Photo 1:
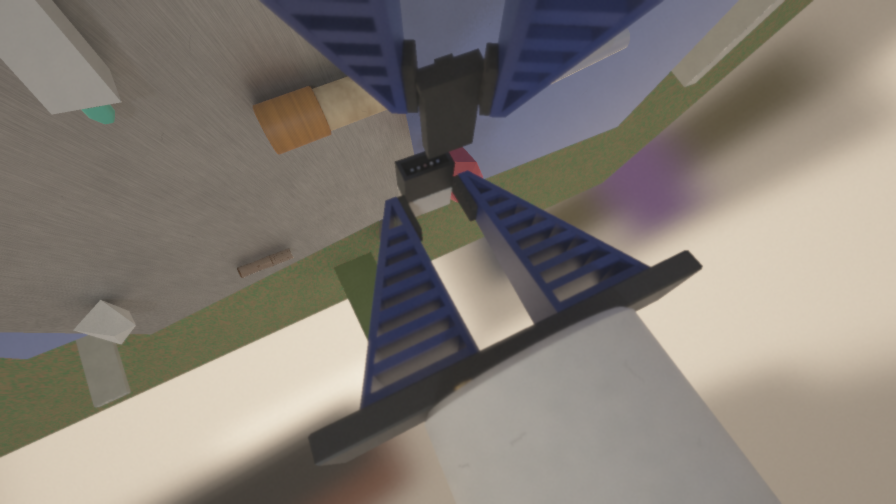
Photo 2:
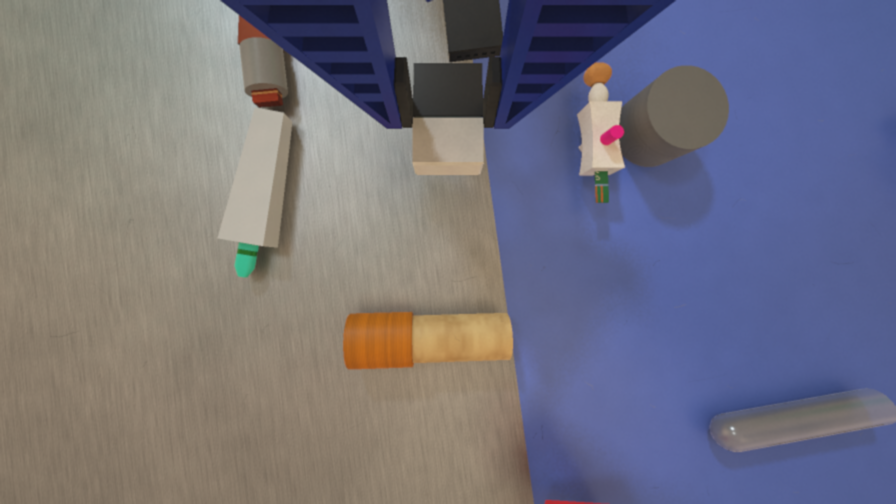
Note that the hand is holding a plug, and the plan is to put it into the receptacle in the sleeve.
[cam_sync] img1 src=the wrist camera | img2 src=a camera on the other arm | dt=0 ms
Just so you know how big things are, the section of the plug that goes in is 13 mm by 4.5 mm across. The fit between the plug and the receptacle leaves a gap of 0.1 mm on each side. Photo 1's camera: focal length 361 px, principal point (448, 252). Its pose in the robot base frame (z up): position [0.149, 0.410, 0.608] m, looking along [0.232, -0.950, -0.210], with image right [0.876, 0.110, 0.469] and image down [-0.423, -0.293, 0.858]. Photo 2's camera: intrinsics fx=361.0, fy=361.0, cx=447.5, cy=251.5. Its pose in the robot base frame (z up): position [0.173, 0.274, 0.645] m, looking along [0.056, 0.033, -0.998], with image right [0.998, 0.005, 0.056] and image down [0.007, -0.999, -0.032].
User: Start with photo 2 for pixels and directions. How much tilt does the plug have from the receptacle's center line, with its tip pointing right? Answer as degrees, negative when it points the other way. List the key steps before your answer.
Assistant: Tip at (476, 54)
10 mm back along its center line: (471, 13)
If it were straight, that would be at (475, 16)
The difference has a component of 4.3 px left
At about 4.17 px/mm, that's 4.3 / 4.17 = 1.0 mm
Its rear end leans asin(1.0 / 10) = 6° that way, so its tip points right
Final answer: 6

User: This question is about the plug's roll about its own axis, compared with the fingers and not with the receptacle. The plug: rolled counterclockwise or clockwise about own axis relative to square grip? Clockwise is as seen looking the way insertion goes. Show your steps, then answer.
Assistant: Across its tip, its midline runs from (448, 58) to (503, 51)
Square in the fingers, that would run from (451, 63) to (502, 45)
So it's rolled about 24° counterclockwise
Final answer: counterclockwise

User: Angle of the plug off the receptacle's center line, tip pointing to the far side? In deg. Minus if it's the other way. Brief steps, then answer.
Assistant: Tip at (476, 54)
10 mm back along its center line: (471, 13)
If it were straight, that would be at (475, 16)
The difference has a component of 3.9 px to the near side
At about 3.23 px/mm, that's 3.9 / 3.23 = 1.2 mm
Its rear end leans asin(1.2 / 10) = 7° that way, so its tip points to the far side
Final answer: 7

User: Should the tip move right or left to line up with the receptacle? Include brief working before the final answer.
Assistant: Tip at (476, 54), receptacle at (447, 72)
Gap along the axis ≈ 4.6 mm
Pushed straight in, it lands at (476, 72)
Its miss has a component of 28.3 px right
Scale that way ≈ 4.22 px/mm
Offset = 28.3 / 4.22 = 6.7 mm
Final answer: left

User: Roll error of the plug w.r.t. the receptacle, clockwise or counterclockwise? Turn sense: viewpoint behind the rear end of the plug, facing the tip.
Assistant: clockwise
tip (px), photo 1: (447, 144)
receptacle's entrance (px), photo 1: (425, 162)
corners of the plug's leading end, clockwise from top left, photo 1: (422, 145), (466, 130), (472, 143), (428, 159)
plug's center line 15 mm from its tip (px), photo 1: (448, 112)
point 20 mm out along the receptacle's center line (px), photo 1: (425, 110)
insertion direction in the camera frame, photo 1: [-0.07, 0.37, 0.93]
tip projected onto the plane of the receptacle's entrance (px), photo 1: (446, 155)
